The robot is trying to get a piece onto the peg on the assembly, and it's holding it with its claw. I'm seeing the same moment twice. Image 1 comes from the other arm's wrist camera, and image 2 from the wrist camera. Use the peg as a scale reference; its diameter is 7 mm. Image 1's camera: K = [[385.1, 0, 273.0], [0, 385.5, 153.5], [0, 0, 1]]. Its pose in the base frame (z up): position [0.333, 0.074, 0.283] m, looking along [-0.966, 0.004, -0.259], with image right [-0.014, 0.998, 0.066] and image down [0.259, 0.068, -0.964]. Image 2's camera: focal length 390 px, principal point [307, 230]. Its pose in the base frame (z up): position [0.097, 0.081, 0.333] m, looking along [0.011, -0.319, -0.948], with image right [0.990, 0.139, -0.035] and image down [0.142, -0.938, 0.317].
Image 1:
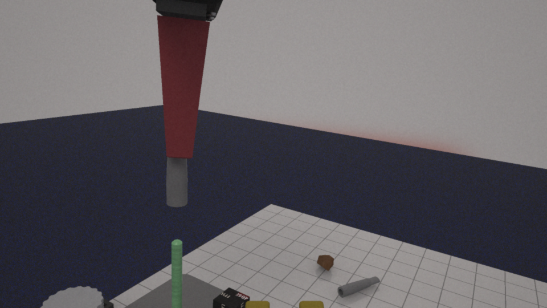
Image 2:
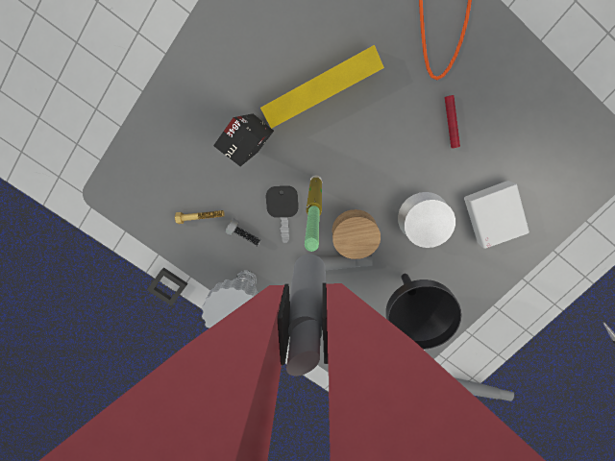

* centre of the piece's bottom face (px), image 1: [177, 203]
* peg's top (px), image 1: [177, 240]
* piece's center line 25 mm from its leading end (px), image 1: [177, 166]
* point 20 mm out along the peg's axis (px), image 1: [177, 212]
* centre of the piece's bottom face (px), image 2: [309, 268]
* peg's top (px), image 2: [311, 245]
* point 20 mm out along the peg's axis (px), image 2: [310, 262]
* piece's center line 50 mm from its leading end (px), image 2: [304, 338]
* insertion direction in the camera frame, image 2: [0.03, -0.32, 0.95]
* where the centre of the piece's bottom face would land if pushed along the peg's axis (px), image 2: [311, 245]
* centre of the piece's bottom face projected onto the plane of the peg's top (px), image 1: [177, 240]
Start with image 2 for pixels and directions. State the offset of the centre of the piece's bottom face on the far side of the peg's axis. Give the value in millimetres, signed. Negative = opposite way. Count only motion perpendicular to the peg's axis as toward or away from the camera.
0.0
